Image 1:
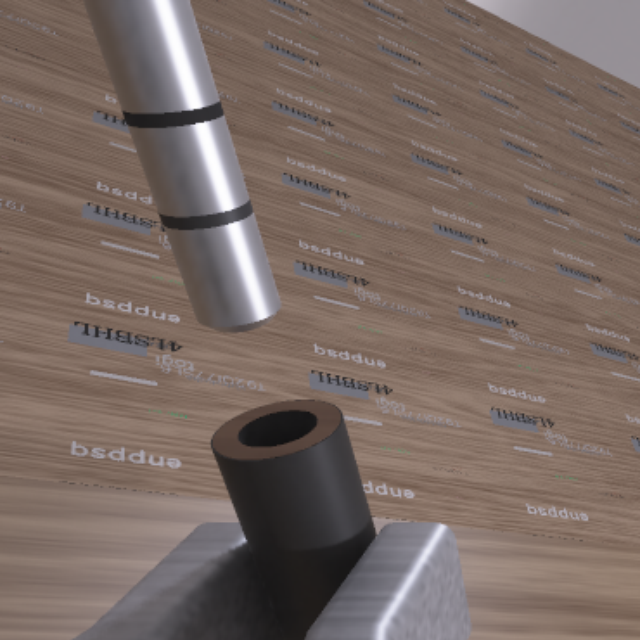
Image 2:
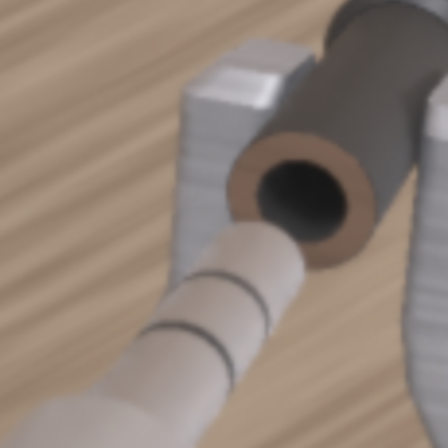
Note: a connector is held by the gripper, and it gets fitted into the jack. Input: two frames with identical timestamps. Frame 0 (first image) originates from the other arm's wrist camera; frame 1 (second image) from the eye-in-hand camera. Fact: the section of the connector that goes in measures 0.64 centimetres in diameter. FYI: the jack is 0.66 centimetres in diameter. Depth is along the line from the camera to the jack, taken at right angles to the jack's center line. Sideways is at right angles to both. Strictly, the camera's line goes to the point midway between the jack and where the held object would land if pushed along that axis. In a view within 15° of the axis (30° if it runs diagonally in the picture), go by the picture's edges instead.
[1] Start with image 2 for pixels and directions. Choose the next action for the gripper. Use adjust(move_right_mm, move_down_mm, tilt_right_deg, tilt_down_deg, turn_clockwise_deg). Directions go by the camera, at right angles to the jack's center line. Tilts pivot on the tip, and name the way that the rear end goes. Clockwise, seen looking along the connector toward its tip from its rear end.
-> adjust(0.0, 0.0, 0, 0, 0)
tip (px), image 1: (243, 321)
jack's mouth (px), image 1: (278, 428)
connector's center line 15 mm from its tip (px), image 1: (182, 138)
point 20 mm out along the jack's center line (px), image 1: (206, 209)
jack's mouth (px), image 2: (302, 201)
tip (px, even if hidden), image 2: (260, 259)
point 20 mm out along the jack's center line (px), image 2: (216, 320)
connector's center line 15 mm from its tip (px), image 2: (188, 358)
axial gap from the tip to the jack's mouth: 10.4 mm
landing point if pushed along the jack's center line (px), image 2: (302, 201)
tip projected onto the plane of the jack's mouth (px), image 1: (278, 428)
